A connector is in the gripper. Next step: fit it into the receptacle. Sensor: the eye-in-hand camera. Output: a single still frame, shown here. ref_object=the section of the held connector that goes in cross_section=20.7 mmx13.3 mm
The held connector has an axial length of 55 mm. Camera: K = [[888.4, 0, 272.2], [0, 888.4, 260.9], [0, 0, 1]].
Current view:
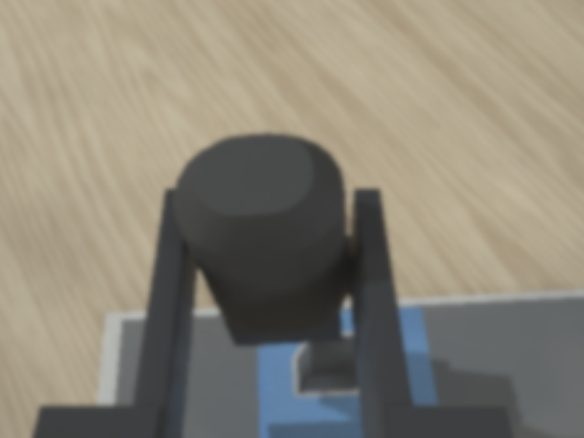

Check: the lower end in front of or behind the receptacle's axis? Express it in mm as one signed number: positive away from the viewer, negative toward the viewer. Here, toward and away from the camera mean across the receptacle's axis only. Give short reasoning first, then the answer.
Lower end at [288, 311], receptacle at [347, 362]
Gap along the axis ≈ 18.8 mm
Pushed straight in, it lands at [290, 364]
Its miss has a component of 2.5 px toward the viewer
Scale that way ≈ 4.03 px/mm
Offset = 2.5 / 4.03 = 0.6 mm
So: -0.6

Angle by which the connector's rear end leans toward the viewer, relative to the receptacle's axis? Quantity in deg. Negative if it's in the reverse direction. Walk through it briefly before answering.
If it were straight, the connector would be seen about 36° from end-on
It's seen about 21° from end-on
Its rear end leans 36 - 21 = 15° toward the viewer, so its lower end points away from the viewer
So: 15

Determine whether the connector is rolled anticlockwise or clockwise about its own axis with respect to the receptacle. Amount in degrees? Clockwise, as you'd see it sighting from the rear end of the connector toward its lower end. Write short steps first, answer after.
Across its lower end, its midline runs from [235, 314] to [341, 308]
Matched to the receptacle, that would run from [235, 316] to [341, 307]
So it's rolled about 2° clockwise
So: 2° clockwise

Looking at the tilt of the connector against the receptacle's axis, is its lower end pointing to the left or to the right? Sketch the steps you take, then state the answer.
Lower end at [288, 311]
50 mm back along its center line: [258, 191]
If it were straight, that would be at [279, 116]
The difference has a component of 18.7 px to the left
At about 6.81 px/mm, that's 18.7 / 6.81 = 2.7 mm
Its rear end leans asin(2.7 / 50) = 3° that way, so its lower end points to the right
So: right

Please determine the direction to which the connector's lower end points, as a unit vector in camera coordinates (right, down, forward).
[0.10, 0.39, 0.91]

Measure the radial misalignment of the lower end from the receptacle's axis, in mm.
12.0
